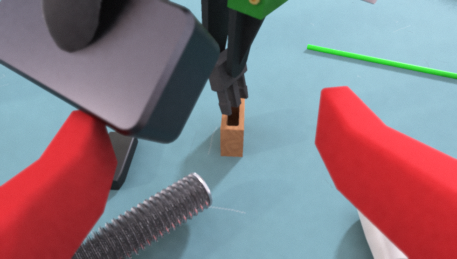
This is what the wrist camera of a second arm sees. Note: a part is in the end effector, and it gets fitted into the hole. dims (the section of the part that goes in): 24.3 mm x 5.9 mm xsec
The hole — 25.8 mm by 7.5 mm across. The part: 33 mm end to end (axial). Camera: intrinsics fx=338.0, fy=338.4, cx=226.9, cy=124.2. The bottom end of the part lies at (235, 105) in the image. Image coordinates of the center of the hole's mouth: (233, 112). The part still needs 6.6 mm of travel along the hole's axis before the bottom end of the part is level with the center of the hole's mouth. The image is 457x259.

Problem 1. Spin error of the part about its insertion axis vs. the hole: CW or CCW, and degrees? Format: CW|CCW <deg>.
CW 29
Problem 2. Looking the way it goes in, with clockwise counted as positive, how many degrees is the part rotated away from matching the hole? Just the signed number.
+29
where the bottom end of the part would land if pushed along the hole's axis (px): (235, 114)
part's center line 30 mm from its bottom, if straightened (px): (236, 60)
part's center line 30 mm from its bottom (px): (225, 58)
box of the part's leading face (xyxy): [221, 96, 248, 115]
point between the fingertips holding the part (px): (224, 69)
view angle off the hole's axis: 52°
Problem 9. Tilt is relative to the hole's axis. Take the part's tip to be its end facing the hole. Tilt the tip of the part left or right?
Left
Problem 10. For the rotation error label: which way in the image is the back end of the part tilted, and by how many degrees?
Left, 12°
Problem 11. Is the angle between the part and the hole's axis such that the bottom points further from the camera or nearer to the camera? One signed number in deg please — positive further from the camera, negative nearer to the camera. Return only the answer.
-7
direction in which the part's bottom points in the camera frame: [0.19, 0.83, 0.53]
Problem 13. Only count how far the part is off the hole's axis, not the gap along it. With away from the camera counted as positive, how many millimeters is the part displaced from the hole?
-1.5 mm
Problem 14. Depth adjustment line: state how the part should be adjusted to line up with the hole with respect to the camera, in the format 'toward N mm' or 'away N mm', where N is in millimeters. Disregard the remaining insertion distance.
away 1.5 mm
